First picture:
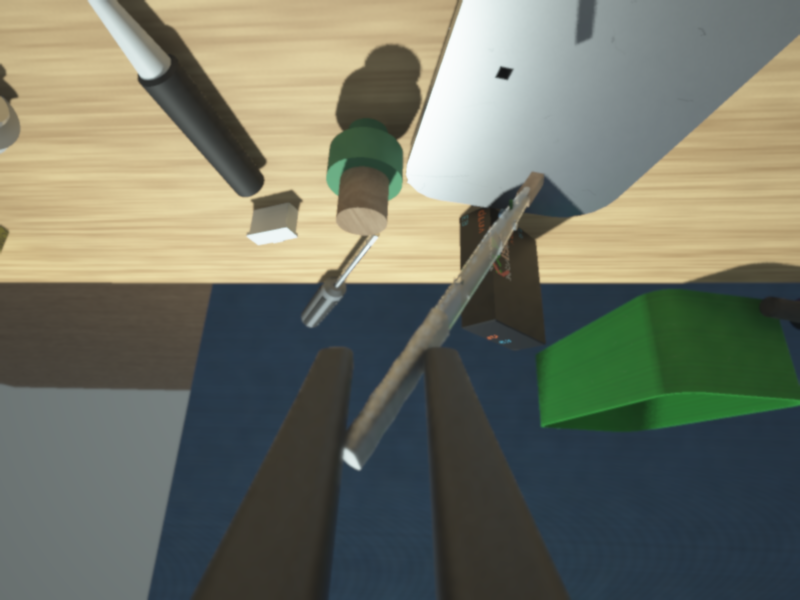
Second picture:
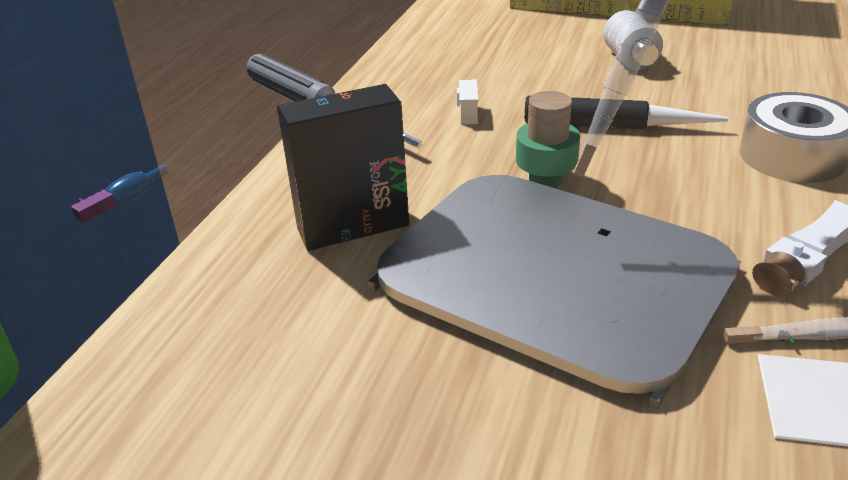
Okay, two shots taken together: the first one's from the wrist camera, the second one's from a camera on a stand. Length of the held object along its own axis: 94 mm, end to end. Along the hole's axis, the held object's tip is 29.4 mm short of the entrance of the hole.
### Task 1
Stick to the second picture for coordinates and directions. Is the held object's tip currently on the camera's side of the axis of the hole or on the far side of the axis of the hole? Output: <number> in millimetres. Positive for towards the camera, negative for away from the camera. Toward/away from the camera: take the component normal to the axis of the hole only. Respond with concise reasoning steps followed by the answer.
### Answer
The second picture: leading end at [578, 175], hole at [604, 232]
The first picture: leading end at [537, 177], hole at [504, 73]
Let g be the gap along the axis, d the offset away from the second picture's camera, and s the offset to the right in the second picture
s ≈ -11.3 mm
In the second picture it looks 19.3 mm out along the axis: 0.82 g + 0.57 d + 0.01 s = 19.3
In the first picture it looks 7.0 mm across the axis (right is positive): -1.0 d + 0.09 s = 7.0
Solving: g = 29.2 mm, d = -8.0 mm
So: 8.0
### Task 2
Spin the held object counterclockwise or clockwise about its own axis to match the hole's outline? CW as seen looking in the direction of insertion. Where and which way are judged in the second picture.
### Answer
clockwise
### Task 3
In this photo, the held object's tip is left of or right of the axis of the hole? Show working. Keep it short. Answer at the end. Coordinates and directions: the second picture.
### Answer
Leading end at [578, 175], hole at [604, 232]
Gap along the axis ≈ 29.4 mm
Pushed straight in, it lands at [572, 241]
Its miss has a component of 30.5 px left
Scale that way ≈ 2.69 px/mm
Offset = 30.5 / 2.69 = 11.3 mm
So: left
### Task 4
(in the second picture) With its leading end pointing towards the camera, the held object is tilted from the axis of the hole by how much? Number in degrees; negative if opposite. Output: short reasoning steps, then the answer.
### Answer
If it were straight, the held object would be seen about 59° from end-on
It's seen about 86° from end-on
Its rear end leans 86 - 59 = 27° away from the camera, so its leading end points towards the camera
So: 27
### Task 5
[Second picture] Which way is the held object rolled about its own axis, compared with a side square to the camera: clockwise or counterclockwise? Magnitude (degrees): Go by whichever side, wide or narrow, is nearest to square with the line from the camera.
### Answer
Unclear from this view: somewhere between 27 degrees clockwise and 16 degrees counterclockwise. A closer look or another angle would help.
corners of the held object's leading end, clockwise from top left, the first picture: [532, 171], [544, 173], [543, 184], [531, 181]
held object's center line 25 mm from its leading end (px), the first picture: [503, 229]
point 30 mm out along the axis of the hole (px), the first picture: [510, 155]
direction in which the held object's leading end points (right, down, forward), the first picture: [0.52, -0.67, 0.53]
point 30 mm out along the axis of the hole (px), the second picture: [611, 164]
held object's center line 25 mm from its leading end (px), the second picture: [607, 108]
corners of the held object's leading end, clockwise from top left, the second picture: [572, 172], [582, 176], [583, 177], [573, 173]
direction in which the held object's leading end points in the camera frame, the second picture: [-0.37, 0.91, 0.21]
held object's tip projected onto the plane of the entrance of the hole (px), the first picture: [529, 100]
